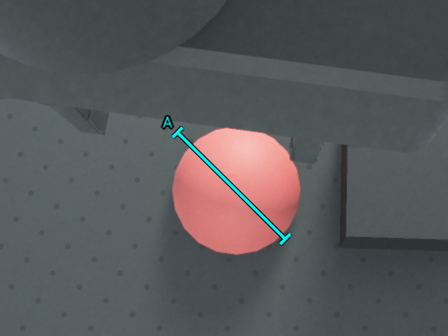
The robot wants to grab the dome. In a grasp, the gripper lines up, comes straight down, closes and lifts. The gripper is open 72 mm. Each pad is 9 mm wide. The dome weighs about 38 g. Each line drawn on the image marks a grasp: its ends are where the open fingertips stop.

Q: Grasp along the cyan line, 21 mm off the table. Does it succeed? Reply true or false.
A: false
